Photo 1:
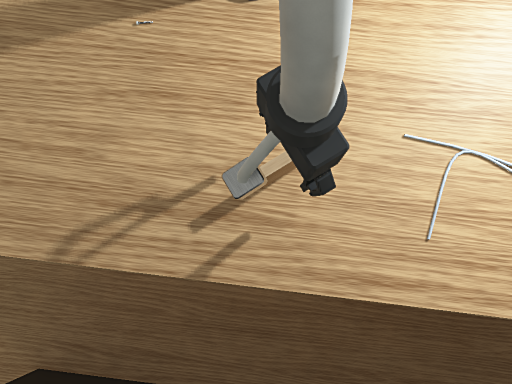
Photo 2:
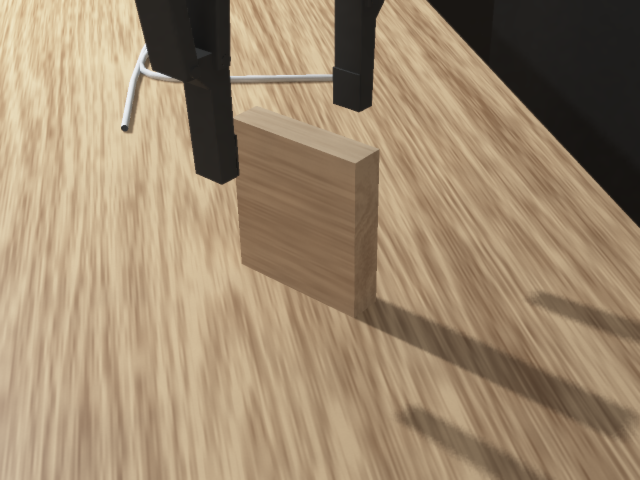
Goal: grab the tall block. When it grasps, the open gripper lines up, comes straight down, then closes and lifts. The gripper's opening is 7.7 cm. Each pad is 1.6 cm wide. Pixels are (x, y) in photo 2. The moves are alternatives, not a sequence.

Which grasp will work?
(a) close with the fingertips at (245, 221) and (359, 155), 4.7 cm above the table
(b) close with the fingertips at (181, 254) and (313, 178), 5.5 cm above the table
(a)
